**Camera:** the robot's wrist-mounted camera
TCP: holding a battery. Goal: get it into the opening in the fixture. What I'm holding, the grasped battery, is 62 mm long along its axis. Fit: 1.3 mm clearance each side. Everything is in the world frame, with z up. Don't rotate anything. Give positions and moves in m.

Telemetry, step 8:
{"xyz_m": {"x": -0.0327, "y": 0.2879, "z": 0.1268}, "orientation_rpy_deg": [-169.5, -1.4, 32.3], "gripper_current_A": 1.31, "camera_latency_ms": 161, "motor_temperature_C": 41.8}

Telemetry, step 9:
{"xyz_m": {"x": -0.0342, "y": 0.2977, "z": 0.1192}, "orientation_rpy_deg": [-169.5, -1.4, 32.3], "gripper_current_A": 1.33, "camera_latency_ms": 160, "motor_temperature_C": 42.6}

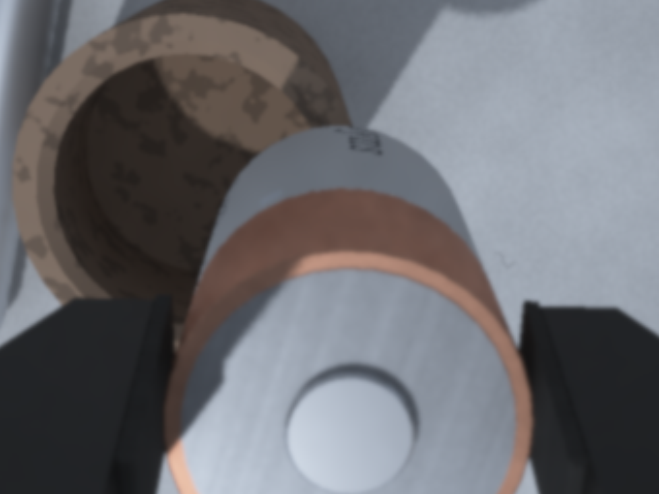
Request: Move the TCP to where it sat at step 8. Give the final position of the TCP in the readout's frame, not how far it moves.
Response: {"x": -0.0327, "y": 0.2879, "z": 0.1268}
